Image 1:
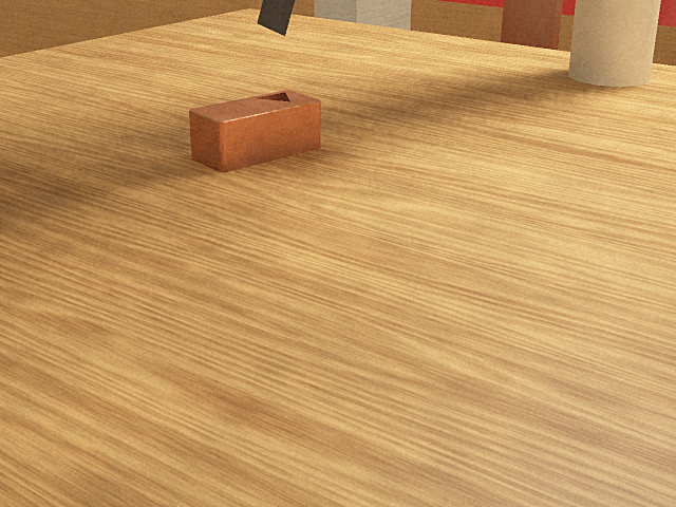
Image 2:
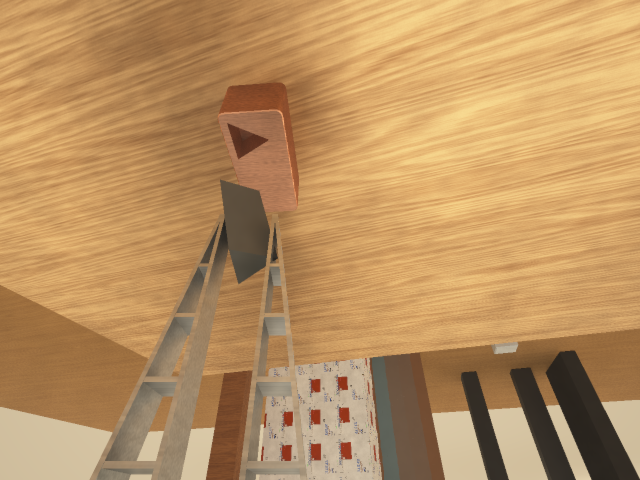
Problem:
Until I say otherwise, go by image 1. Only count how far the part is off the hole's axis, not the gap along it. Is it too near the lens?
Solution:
Yes

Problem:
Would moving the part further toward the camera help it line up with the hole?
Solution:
No

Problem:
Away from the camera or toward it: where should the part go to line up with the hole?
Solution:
Away from it

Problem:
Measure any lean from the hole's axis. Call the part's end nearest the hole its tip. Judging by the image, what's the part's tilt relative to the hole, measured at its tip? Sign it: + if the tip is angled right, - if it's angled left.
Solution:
-16°

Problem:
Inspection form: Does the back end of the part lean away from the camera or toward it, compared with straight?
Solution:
The back end leans 9° toward the camera.

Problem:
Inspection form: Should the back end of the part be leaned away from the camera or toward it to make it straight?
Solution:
The back end should be leaned 9° away from the camera.

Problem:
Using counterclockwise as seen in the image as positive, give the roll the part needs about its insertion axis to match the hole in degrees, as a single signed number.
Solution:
4
